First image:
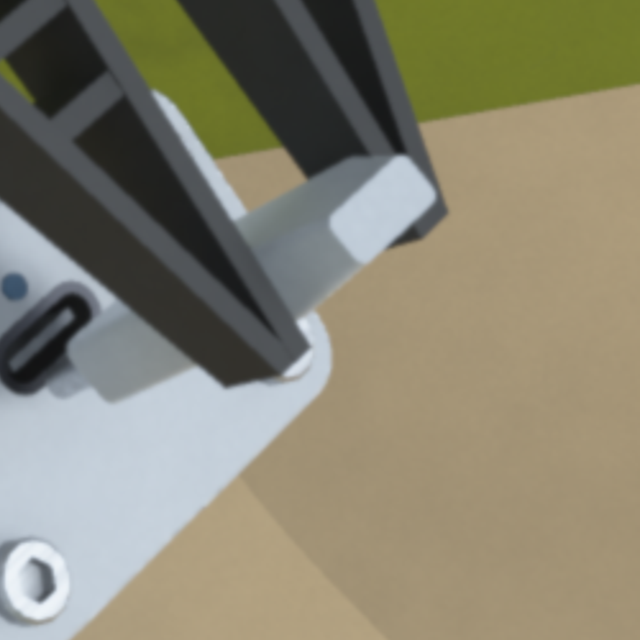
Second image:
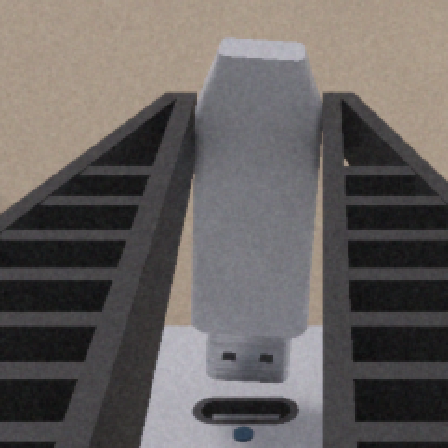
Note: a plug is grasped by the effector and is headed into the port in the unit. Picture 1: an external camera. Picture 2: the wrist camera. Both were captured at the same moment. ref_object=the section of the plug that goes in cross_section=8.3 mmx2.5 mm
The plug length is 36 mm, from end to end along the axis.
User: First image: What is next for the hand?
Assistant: Tilt the plug's rear end 6° toward the bottom of the picture and 7° further from the camera, pivoting on its leading end. Shift the plug 2.0 mm toward the top of the picture and 0.7 mm nearer to the camera. Then slide it straight in.
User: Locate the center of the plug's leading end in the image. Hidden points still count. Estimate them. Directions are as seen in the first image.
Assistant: (87, 357)
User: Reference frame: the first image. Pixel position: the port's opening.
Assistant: (48, 337)
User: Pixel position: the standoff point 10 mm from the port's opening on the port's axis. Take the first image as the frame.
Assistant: (135, 313)
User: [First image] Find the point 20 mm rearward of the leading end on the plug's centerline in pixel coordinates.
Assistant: (236, 282)
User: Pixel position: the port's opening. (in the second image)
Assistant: (245, 410)
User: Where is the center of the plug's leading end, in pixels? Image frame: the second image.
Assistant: (247, 375)
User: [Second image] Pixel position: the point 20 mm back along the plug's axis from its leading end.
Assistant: (255, 207)
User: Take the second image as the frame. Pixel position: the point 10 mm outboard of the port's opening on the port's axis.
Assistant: (243, 322)
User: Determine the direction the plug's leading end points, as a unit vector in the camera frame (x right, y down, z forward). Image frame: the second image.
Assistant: [-0.06, 0.86, 0.51]
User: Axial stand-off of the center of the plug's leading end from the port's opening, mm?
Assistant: 2.7 mm
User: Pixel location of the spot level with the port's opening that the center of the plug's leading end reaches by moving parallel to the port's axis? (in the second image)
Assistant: (248, 398)
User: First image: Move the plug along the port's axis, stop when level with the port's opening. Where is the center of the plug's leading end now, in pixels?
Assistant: (64, 363)
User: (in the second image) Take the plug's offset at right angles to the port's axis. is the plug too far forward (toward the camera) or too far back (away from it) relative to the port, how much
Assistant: too far back, 2.1 mm
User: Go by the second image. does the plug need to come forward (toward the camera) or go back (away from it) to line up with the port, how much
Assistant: forward, 2.1 mm
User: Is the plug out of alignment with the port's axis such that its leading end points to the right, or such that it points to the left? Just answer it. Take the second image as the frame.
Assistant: Left
